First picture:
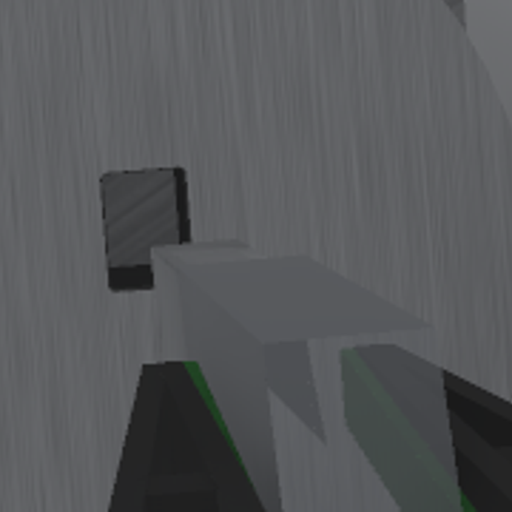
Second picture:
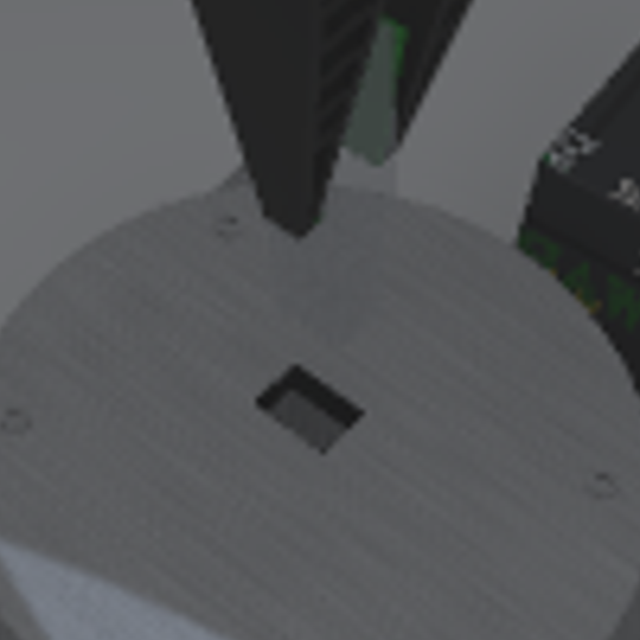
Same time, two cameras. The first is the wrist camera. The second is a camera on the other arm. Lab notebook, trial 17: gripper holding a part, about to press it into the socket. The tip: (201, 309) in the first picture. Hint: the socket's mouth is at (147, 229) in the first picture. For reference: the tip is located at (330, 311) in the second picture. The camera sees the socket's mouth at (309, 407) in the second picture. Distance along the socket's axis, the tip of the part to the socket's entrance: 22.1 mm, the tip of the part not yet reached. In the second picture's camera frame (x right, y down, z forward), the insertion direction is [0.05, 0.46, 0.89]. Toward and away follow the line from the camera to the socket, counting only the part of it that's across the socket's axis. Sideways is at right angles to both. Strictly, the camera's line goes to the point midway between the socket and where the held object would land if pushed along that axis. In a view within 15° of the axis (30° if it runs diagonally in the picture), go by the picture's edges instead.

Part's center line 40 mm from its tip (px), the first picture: (336, 443)
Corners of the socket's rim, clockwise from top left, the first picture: (102, 175), (183, 169), (192, 283), (111, 290)
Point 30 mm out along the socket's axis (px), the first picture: (202, 346)
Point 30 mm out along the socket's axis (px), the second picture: (327, 281)
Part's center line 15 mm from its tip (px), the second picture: (324, 229)
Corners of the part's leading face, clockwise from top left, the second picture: (277, 311), (315, 276), (384, 312), (345, 348)
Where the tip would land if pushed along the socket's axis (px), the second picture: (316, 402)
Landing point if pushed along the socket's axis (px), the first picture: (160, 229)
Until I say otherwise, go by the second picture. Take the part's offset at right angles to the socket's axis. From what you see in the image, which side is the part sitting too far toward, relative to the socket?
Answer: The right
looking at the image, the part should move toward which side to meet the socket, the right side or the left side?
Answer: the left side
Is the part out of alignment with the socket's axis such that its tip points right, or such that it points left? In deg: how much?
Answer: Right, 9°
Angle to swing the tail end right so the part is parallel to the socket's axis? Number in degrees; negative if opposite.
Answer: 9
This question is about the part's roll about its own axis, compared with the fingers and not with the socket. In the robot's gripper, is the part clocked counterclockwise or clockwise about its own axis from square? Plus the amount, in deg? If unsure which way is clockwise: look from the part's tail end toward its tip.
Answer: 0°
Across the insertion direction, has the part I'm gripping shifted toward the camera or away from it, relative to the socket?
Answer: It has shifted away from the camera.
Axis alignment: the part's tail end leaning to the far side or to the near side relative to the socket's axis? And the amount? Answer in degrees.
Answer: Far side, 7°
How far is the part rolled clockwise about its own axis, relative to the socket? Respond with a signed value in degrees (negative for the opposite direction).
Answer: 0
